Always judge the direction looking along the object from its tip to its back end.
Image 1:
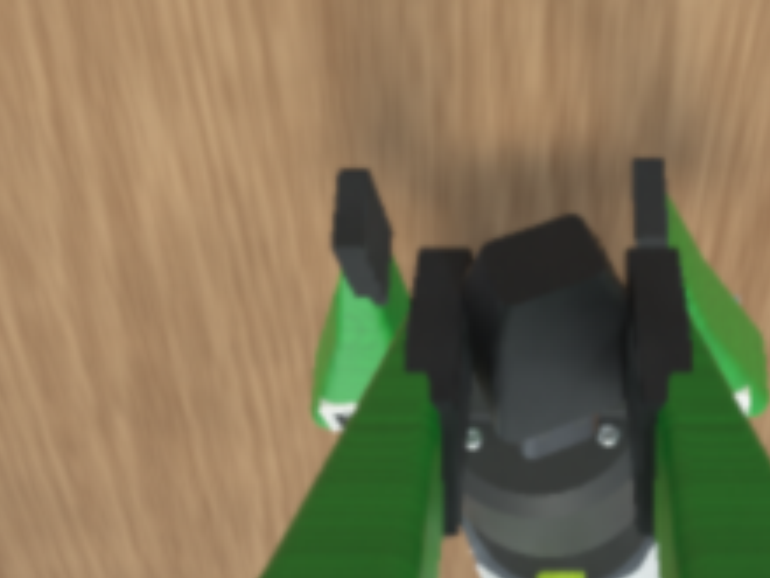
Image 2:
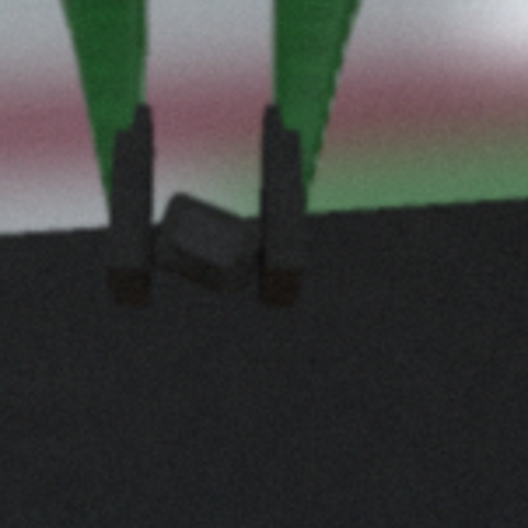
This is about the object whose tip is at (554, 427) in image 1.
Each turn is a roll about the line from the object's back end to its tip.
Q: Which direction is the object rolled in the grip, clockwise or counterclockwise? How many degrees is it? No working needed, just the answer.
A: 21° clockwise

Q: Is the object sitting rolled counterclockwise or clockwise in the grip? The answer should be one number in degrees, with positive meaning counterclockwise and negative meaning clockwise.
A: -21
